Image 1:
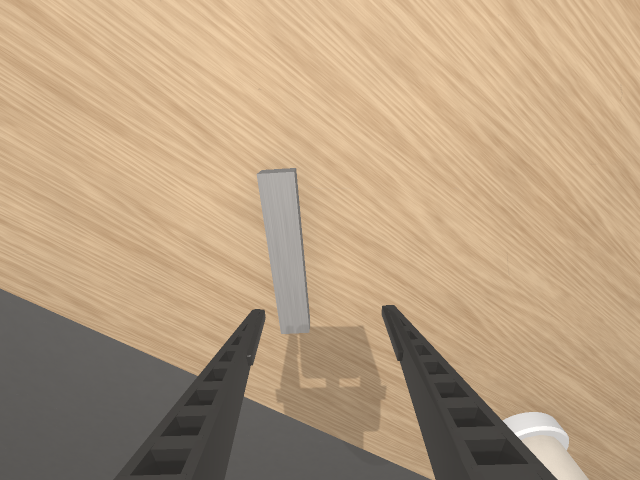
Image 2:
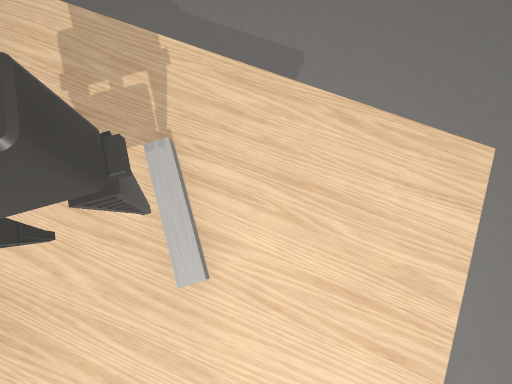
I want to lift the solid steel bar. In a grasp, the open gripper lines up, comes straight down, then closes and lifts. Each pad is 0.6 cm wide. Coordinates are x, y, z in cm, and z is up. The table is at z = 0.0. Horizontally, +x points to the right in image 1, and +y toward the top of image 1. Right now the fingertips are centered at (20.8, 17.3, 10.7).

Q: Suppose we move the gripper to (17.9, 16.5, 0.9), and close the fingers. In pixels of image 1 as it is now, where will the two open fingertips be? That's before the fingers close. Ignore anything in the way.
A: (253, 247) and (321, 245)

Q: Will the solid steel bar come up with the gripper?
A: Yes
